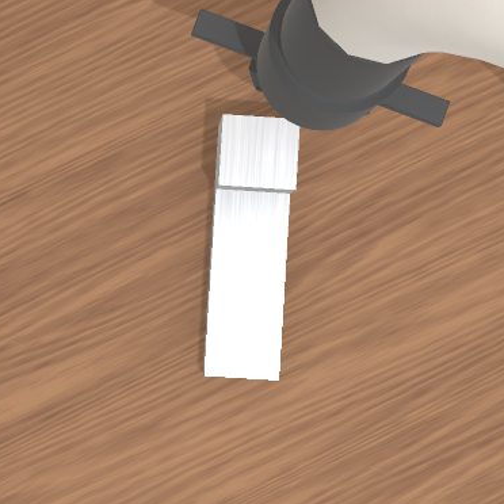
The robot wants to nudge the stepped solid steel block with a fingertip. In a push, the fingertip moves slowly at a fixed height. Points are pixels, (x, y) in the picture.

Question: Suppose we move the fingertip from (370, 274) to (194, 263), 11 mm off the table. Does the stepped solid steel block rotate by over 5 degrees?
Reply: Yes.
